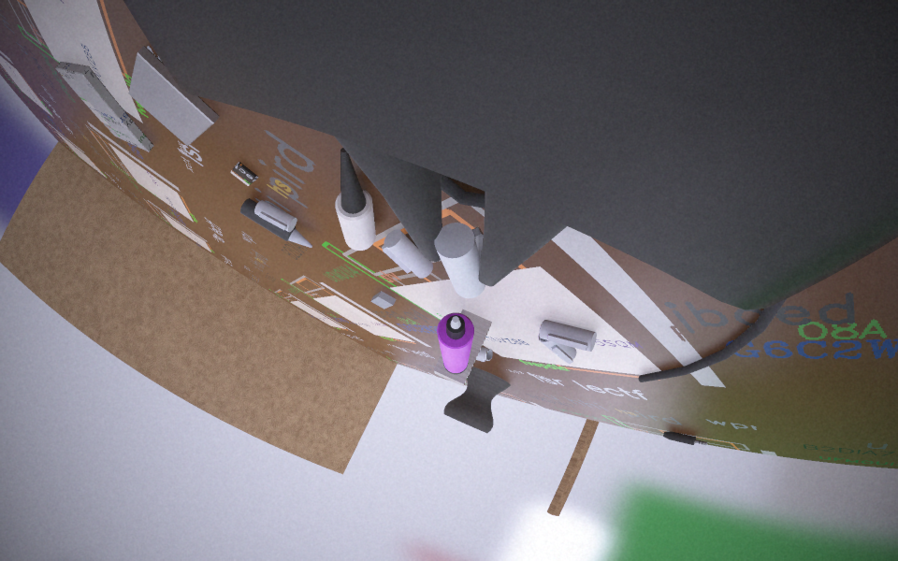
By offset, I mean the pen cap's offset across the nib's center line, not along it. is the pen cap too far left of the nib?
no

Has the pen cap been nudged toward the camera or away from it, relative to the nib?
Away from it

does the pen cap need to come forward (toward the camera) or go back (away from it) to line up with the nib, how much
forward, 6.9 mm

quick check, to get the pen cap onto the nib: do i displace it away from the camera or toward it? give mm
toward the camera, 6.9 mm

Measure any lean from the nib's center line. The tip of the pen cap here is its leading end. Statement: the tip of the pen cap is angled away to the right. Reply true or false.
true

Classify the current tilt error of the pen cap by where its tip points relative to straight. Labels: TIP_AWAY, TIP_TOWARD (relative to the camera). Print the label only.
TIP_TOWARD
